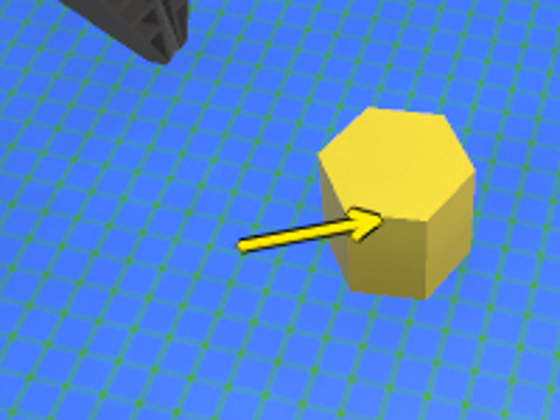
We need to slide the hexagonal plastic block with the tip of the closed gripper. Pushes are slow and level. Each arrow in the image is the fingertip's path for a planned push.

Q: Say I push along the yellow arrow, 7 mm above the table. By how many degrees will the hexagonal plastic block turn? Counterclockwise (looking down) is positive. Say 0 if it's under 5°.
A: -25
